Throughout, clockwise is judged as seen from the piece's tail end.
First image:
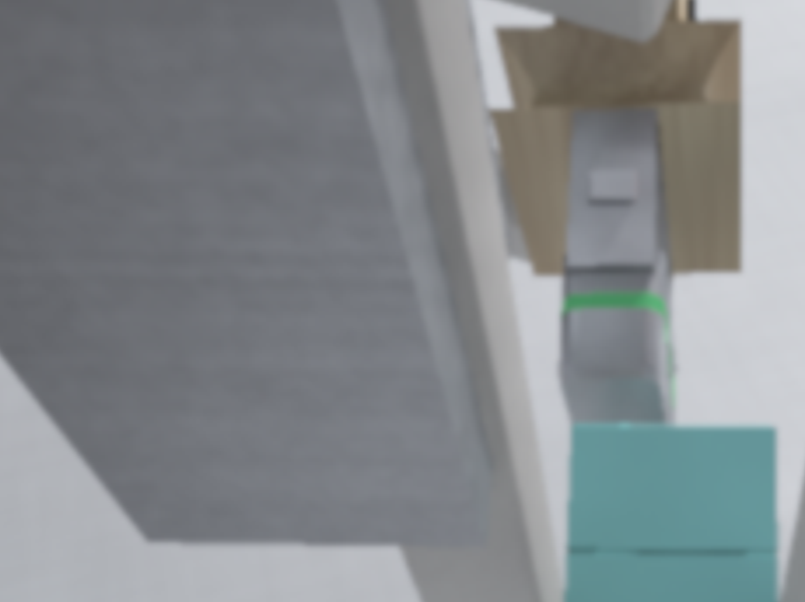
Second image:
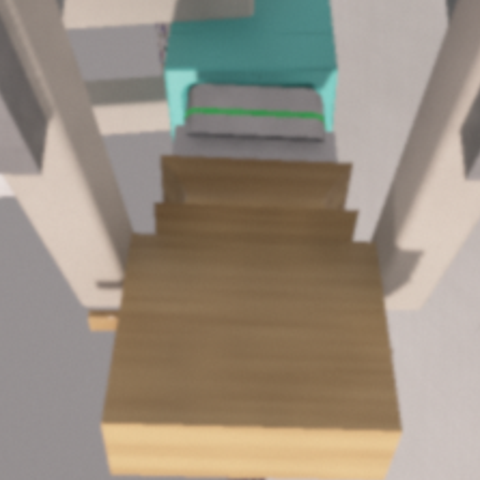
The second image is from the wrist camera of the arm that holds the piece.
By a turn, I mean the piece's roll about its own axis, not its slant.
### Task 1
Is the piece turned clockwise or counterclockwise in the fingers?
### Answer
Clockwise
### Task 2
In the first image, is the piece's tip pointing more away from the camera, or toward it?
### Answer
Toward
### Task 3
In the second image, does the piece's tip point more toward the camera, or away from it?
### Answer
Away
